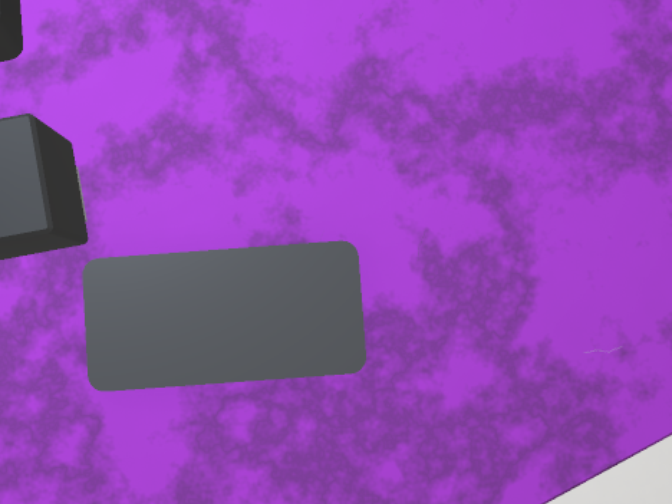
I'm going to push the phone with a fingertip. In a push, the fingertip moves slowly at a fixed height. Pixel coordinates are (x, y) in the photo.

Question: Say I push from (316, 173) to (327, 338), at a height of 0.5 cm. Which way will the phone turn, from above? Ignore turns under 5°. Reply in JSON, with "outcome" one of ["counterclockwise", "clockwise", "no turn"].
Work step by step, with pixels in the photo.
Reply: In the photo, it goes mostly down.
The center of mass is at (224, 315).
The push's line passes right of the center of mass.
Pushing down, right of the center of mass, turns it clockwise.
Answer: {"outcome": "clockwise"}
